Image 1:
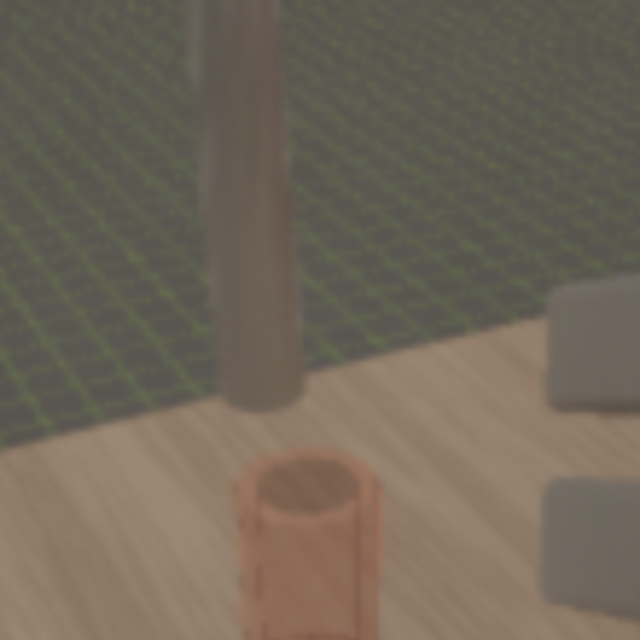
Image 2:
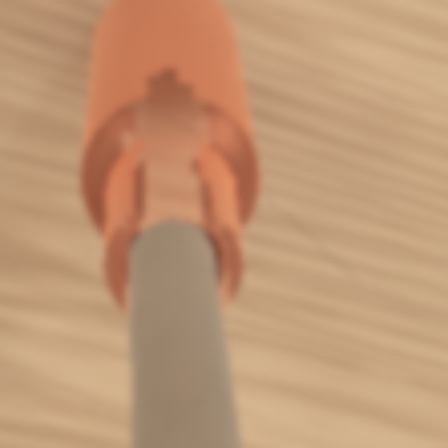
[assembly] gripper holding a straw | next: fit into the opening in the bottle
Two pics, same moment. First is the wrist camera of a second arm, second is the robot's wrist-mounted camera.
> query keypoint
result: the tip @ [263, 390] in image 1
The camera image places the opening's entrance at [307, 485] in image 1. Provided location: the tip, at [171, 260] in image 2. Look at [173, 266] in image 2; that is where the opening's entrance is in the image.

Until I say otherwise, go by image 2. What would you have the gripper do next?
Tilt the straw's tail end 2° away from the camera, pivoting on its tip. Shift the straw 7.4 mm away from the camera. Then guide it straight in.
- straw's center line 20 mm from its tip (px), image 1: [250, 243]
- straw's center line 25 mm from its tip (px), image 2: [177, 329]
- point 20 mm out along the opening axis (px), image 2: [175, 323]
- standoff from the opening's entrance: 17.3 mm
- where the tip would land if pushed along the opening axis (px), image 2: [169, 215]
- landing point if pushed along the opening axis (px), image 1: [267, 508]
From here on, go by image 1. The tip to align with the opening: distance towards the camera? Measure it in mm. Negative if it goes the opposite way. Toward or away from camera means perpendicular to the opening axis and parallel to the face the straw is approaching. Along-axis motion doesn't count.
-5.2
